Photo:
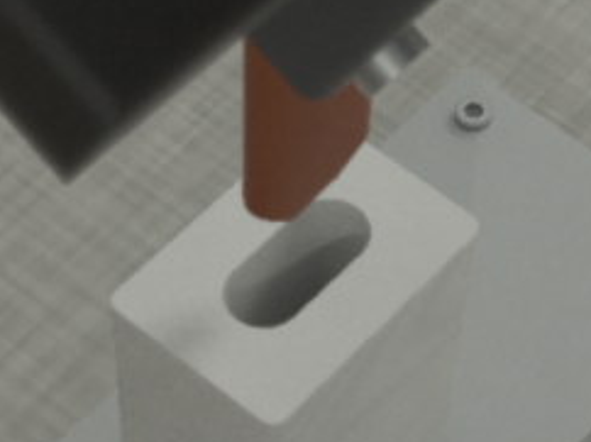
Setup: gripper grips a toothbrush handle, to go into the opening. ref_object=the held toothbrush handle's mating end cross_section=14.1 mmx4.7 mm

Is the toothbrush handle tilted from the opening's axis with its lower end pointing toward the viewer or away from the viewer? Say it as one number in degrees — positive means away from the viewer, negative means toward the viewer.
5
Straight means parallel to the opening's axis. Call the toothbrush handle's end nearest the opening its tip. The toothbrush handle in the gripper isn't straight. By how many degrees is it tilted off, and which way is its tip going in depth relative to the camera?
5°, tip away from the camera
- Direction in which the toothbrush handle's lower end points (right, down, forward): [-0.03, 0.49, 0.87]
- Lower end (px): (304, 188)
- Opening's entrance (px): (297, 262)
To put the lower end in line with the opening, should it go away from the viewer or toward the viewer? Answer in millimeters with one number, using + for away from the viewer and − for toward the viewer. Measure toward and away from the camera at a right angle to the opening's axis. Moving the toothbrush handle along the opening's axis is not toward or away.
0.2
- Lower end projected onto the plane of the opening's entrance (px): (301, 264)
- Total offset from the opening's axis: 0.4 mm
